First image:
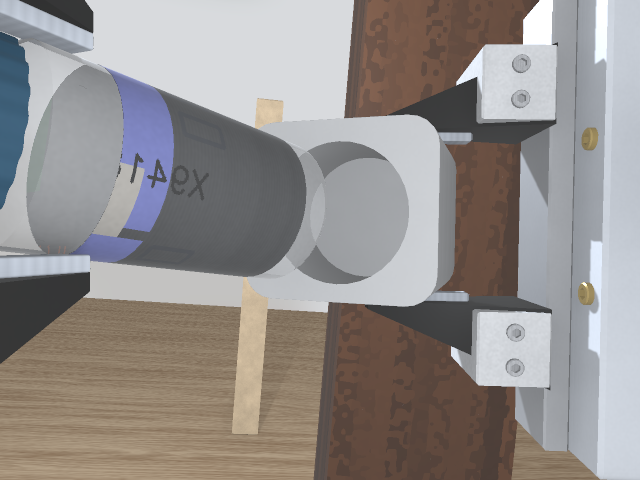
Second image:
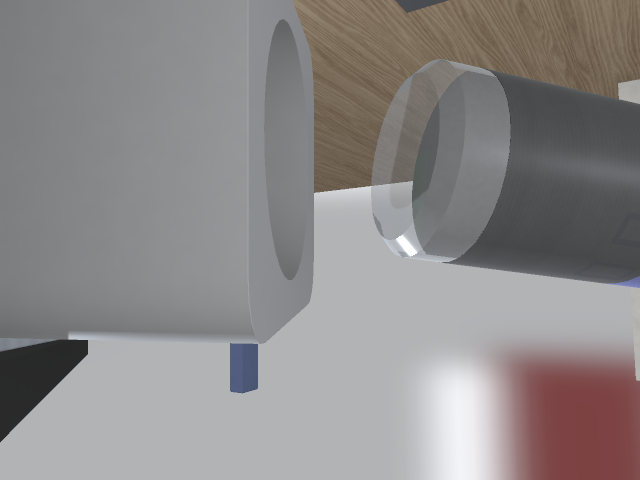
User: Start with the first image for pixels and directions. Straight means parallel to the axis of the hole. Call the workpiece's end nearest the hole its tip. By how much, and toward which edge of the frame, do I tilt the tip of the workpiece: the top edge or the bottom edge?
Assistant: 5° toward the top edge
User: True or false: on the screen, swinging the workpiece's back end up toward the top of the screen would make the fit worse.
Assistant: True
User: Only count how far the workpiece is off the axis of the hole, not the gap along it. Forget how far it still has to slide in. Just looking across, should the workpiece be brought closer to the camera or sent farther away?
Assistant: closer
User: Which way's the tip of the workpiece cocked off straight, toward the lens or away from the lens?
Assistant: Toward
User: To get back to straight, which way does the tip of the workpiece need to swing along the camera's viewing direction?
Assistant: Away from the camera
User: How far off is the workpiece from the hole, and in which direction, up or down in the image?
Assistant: 1.4 mm down
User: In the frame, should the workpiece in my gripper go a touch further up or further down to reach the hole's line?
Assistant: up
